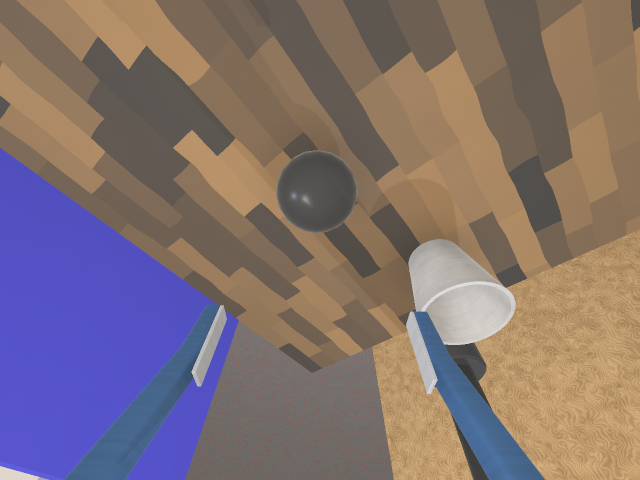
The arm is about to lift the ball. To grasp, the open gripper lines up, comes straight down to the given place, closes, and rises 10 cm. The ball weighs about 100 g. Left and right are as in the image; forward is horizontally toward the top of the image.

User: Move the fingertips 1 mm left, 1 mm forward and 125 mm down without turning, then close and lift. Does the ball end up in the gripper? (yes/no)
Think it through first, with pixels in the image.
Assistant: Open fingertips: [269, 197] and [368, 200]
Their height above the table: 43 mm
Way in: clear.
The fingers overlap it by 27 mm from their tips.
Width at the pads: 66 mm
Once gripped, the pads press on it about 10° from head-on.
Weight: about 100 g
Center of mass: [316, 192], 2 mm horizontally from the middle of where it's gripped
The pads can hold that.
Answer: yes
